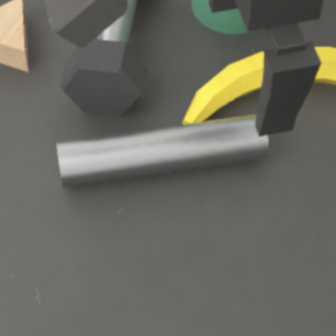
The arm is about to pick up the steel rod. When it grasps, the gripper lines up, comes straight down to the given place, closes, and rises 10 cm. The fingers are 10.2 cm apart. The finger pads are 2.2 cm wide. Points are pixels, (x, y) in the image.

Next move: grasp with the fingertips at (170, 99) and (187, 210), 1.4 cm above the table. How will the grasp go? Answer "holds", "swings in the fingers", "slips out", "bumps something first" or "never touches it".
holds
